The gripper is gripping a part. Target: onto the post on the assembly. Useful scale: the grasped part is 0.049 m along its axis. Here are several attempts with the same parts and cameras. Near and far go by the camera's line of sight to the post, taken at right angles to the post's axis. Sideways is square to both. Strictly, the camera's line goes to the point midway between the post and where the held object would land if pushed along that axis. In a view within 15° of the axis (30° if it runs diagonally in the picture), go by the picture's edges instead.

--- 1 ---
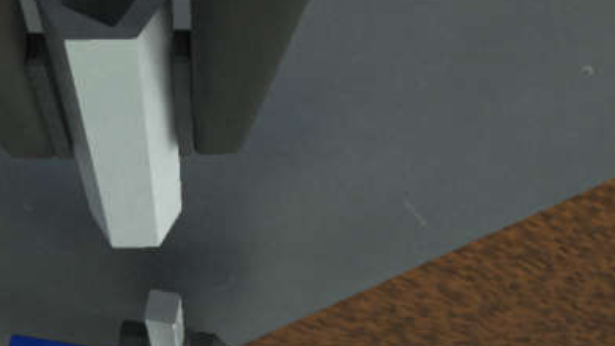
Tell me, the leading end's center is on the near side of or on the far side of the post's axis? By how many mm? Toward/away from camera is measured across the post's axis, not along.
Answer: Far side, 1.1 mm
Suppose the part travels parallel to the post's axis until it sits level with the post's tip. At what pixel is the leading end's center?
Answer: (153, 302)
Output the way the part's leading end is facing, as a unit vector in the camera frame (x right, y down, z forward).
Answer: [0.00, 0.49, 0.87]

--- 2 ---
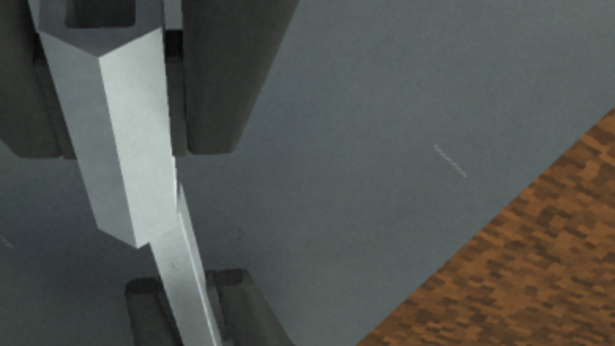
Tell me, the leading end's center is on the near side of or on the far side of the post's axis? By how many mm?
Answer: Near side, 1.5 mm
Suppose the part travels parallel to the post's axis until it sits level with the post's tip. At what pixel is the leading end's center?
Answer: (139, 212)
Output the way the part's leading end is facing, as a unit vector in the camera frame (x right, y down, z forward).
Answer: [0.00, 0.46, 0.89]

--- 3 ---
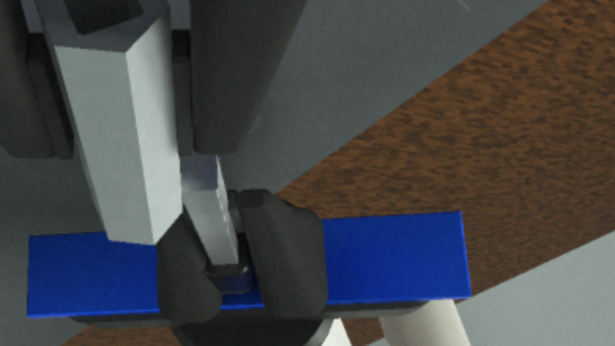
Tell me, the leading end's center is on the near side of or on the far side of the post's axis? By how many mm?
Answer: Near side, 1.4 mm
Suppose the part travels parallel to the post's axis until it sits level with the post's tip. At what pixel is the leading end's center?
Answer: (140, 210)
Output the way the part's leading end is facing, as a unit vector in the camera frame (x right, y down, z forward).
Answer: [0.00, 0.46, 0.89]

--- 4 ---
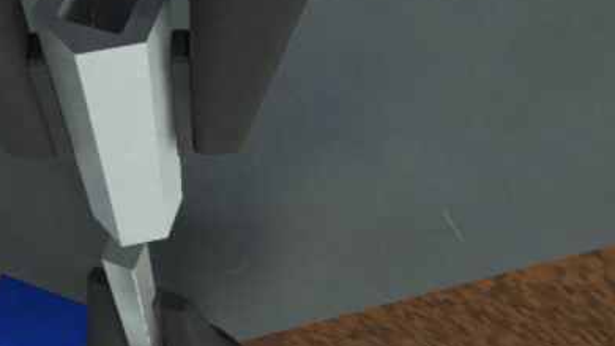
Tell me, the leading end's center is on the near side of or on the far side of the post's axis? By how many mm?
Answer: Near side, 3.1 mm
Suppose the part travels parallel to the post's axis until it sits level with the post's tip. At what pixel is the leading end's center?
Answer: (147, 260)
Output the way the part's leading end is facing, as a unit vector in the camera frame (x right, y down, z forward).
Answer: [0.00, 0.46, 0.89]

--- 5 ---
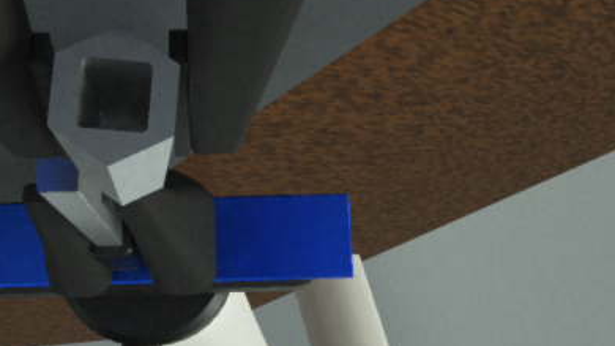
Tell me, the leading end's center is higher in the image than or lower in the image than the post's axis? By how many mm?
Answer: Higher, 1.4 mm
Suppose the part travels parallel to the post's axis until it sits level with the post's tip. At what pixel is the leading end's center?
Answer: (126, 163)
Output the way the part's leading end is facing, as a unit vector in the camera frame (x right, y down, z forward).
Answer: [-0.07, 0.13, 0.99]

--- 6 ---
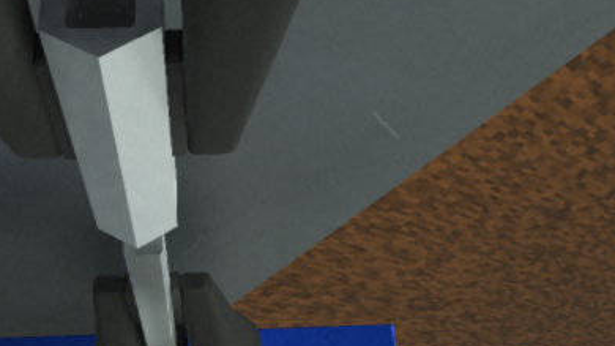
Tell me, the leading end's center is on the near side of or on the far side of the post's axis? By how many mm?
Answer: 0.0 mm
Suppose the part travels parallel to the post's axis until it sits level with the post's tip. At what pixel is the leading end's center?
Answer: (143, 236)
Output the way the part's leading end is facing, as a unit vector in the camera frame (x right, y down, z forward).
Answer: [0.00, 0.46, 0.89]

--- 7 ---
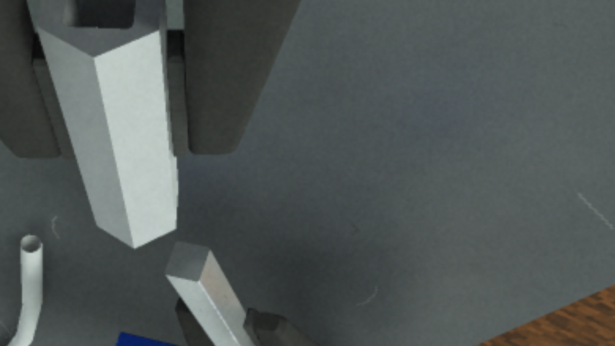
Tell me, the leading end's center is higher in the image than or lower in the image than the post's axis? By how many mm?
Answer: Higher, 1.4 mm
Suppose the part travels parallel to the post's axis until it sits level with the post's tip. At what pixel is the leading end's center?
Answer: (170, 255)
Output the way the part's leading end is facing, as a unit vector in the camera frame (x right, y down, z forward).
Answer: [0.00, 0.46, 0.89]
